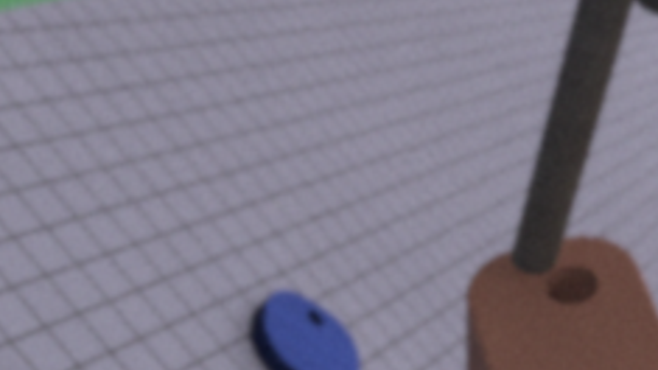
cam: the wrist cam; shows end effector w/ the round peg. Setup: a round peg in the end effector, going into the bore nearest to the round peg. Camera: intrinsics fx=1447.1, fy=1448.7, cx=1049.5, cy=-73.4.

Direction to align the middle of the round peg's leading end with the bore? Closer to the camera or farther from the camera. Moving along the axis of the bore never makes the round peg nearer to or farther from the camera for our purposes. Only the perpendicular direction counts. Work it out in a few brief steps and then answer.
Tip at (534, 256), bore at (572, 285)
Gap along the axis ≈ 1.8 mm
Pushed straight in, it lands at (533, 266)
Its miss has a component of 19.1 px farther from the camera
Scale that way ≈ 6.17 px/mm
Offset = 19.1 / 6.17 = 3.1 mm
Answer: Closer
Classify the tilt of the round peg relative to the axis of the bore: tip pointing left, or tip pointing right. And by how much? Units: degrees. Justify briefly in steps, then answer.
Tip at (534, 256)
30 mm back along its center line: (580, 89)
If it were straight, that would be at (542, 69)
The difference has a component of 39.4 px right
At about 9.41 px/mm, that's 39.4 / 9.41 = 4.2 mm
Its tail end leans asin(4.2 / 30) = 8° that way, so its tip points left
Answer: Left, 8°
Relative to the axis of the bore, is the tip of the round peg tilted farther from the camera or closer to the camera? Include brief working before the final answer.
If it were straight, the round peg would be seen about 43° from end-on
It's seen about 38° from end-on
Its tail end leans 43 - 38 = 5° closer to the camera, so its tip points farther from the camera
Answer: Farther
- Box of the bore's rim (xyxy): [545, 266, 598, 304]
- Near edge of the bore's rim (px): (571, 304)
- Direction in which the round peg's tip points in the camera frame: [-0.37, 0.75, 0.55]
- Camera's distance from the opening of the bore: 19.3 cm
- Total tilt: 10°
